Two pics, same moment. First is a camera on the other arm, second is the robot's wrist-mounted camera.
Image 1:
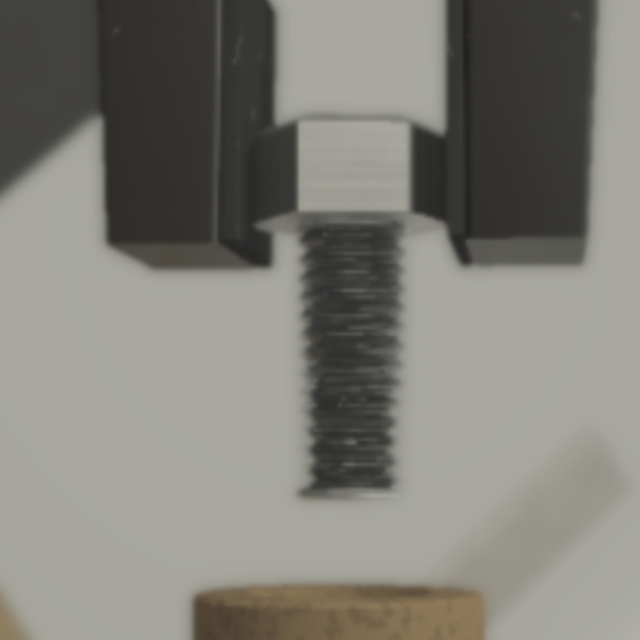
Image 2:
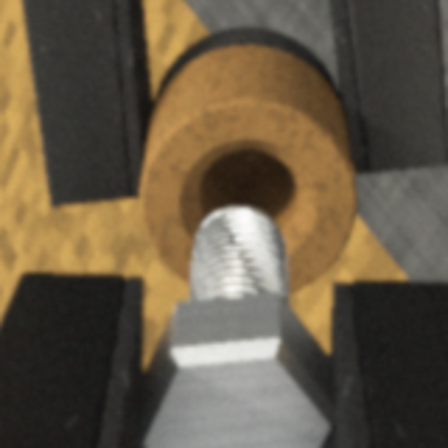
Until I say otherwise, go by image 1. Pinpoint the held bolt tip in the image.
x=351, y=499

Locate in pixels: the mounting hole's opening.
x=338, y=591

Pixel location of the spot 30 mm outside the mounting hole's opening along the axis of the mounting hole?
x=338, y=230

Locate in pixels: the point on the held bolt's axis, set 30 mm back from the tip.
x=352, y=148

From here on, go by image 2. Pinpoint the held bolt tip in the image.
x=239, y=247

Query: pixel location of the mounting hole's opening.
x=248, y=203

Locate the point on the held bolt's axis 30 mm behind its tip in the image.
x=236, y=423

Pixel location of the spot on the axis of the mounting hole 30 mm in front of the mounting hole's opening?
x=249, y=359

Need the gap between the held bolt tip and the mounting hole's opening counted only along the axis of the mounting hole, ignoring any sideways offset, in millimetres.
7 mm

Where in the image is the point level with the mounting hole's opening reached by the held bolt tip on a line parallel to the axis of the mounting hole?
x=240, y=214

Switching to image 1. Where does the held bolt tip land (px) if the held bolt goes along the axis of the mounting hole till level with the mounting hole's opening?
x=351, y=590

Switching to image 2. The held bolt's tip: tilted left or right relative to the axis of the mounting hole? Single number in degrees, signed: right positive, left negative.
0

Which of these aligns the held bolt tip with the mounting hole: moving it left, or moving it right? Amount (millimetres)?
Right, 1 mm

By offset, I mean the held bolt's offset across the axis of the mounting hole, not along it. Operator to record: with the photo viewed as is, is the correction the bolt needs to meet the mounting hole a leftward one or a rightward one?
Rightward

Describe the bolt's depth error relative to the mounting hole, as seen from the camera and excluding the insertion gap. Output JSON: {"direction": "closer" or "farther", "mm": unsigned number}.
{"direction": "farther", "mm": 1}

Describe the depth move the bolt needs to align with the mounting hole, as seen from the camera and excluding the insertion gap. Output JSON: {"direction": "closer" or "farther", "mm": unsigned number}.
{"direction": "closer", "mm": 1}

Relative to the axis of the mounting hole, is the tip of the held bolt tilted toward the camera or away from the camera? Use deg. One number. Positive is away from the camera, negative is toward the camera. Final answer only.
0
